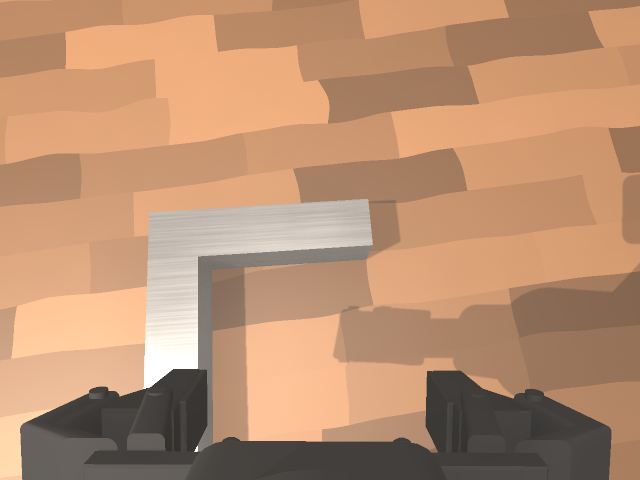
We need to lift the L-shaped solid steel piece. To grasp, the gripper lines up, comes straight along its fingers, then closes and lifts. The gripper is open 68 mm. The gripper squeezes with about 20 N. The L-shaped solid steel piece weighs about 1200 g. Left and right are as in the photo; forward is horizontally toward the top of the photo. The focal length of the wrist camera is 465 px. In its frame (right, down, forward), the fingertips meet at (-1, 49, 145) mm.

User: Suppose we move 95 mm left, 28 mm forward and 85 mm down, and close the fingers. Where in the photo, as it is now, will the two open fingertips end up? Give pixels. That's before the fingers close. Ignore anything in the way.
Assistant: (59, 329) and (195, 330)

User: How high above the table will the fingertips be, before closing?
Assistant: 12 mm

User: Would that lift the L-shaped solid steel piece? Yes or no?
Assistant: No

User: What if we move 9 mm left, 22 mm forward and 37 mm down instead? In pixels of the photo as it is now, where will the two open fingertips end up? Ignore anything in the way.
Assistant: (209, 334) and (378, 335)

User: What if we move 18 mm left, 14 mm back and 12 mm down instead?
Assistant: (159, 439) and (366, 440)

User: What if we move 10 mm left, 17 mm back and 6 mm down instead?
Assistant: (176, 454) and (392, 455)

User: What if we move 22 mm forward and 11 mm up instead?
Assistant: (203, 321) and (429, 323)
